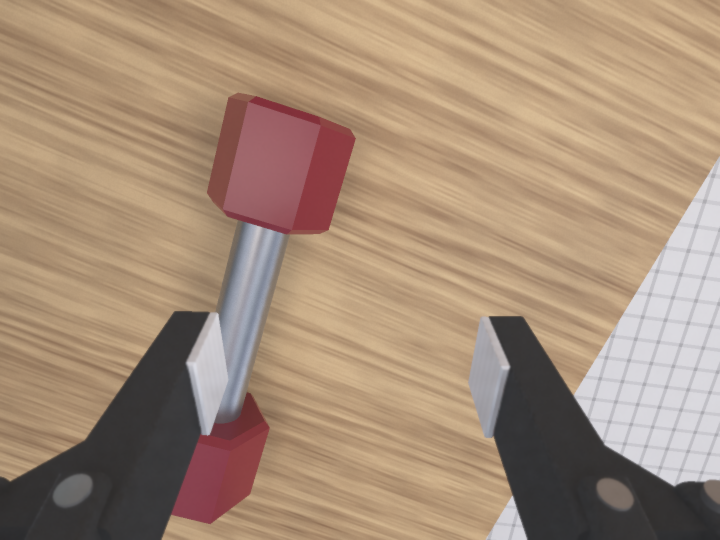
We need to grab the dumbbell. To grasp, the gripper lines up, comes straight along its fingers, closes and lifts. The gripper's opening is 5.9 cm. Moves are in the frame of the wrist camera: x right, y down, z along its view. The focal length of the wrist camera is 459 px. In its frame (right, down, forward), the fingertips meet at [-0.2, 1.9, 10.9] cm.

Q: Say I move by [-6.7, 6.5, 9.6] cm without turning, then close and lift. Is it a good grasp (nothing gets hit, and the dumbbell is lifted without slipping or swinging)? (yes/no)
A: no

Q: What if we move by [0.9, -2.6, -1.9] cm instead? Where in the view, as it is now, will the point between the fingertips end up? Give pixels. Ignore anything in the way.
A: [395, 234]
